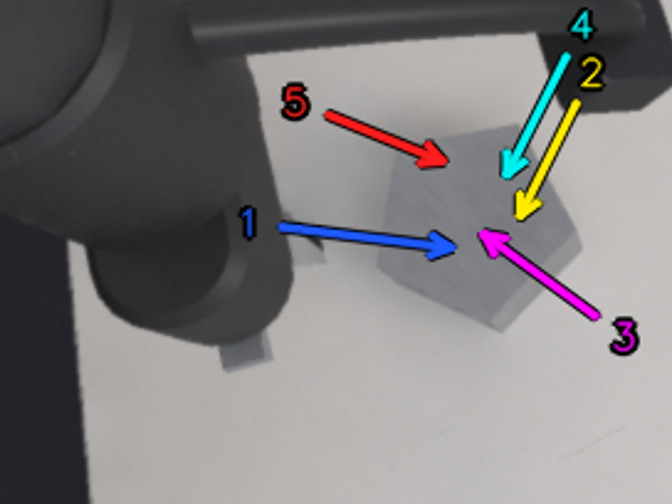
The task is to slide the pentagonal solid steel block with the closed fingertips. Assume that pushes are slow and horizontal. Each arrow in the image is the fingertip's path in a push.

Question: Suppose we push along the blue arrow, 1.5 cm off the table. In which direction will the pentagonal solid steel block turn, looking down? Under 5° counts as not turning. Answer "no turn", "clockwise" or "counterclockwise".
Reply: counterclockwise
